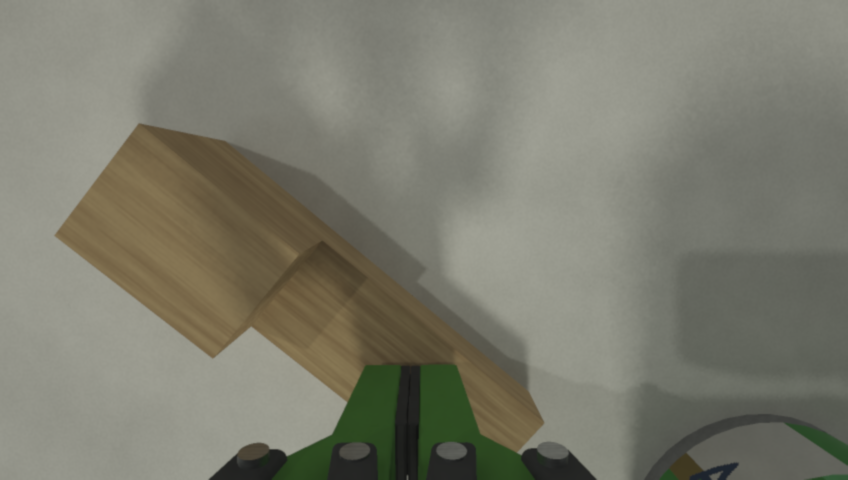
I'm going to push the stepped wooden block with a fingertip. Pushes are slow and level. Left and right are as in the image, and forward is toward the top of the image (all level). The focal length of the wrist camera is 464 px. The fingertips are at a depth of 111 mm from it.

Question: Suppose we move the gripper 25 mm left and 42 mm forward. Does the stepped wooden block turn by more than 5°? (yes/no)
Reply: yes

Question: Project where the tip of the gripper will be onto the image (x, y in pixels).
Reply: (300, 218)

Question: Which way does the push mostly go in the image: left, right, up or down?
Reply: up

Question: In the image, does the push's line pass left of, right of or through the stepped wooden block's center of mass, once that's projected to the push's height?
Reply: Right of it

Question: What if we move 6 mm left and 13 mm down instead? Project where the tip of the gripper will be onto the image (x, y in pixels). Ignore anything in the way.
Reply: (388, 369)

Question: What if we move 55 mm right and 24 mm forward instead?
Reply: (649, 293)

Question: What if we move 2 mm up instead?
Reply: (410, 396)
